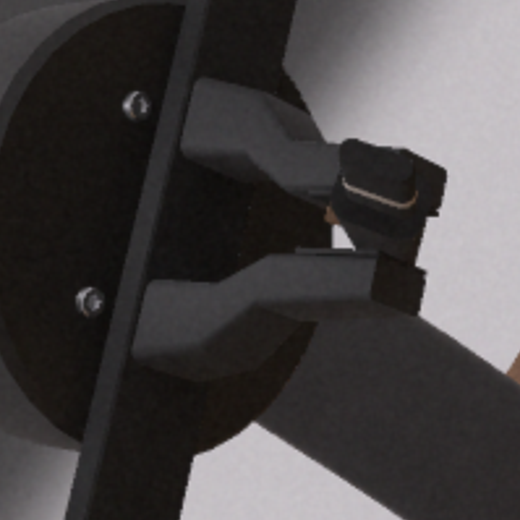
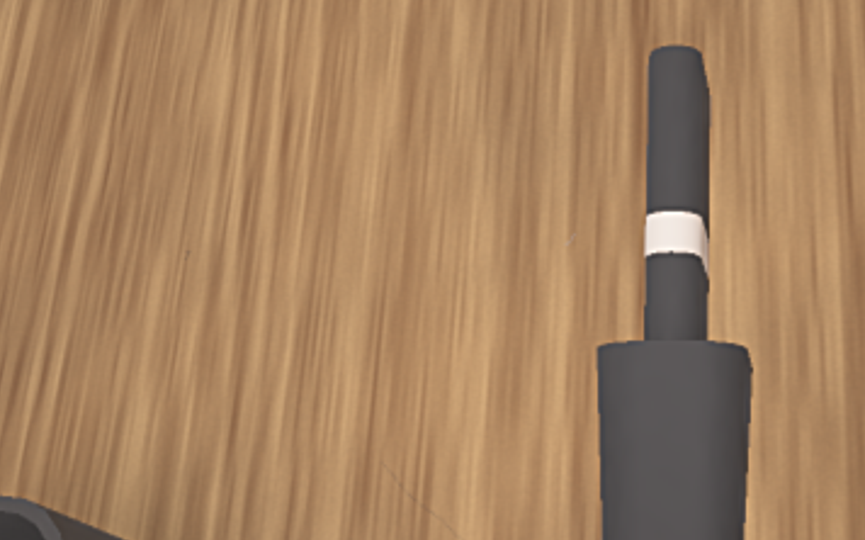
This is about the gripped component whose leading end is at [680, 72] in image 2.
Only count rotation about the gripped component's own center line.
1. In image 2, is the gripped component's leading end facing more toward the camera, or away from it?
away
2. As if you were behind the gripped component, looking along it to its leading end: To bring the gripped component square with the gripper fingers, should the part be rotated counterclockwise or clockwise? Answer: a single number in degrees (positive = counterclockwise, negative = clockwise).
-9
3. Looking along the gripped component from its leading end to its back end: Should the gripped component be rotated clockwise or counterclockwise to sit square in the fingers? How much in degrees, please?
counterclockwise, 9 degrees
